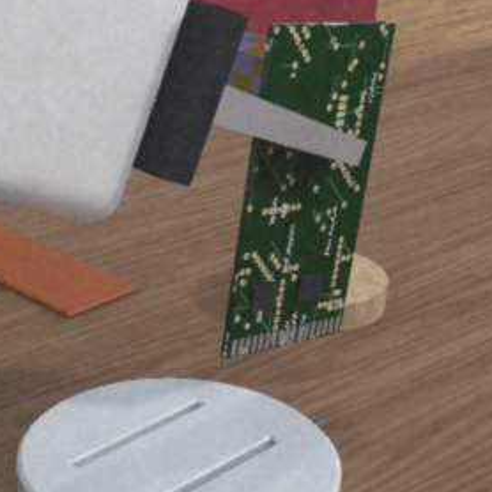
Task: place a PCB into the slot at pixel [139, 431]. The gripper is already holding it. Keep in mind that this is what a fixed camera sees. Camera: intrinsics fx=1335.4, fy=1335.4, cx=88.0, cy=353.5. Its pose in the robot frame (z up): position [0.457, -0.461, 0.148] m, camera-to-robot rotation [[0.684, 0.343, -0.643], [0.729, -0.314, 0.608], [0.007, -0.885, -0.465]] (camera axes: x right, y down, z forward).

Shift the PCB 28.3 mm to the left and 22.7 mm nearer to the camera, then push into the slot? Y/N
No. Swing the PCB's top 5 degrees to the left and 6 degrees nearer to the camera, pivoting on its tip. Roll it 4 degrees anticlockwise, as seen from its top. Then make that move, and guide it straight in.

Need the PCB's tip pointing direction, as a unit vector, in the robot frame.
[0.01, -0.13, -0.99]

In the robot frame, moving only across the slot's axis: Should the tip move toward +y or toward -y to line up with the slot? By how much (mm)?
-y, 35.6 mm

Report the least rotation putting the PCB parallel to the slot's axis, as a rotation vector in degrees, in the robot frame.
[8, 1, 0]

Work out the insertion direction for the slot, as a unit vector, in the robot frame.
[0.00, 0.00, -1.00]
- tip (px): [282, 344]
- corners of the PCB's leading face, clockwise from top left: [220, 357], [334, 329], [339, 332], [225, 360]
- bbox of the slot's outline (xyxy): [70, 400, 203, 466]
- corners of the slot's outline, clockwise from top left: [70, 462], [196, 400], [203, 403], [77, 466]
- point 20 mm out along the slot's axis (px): [142, 343]
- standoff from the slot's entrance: 10.1 mm
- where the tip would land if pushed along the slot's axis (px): [278, 385]
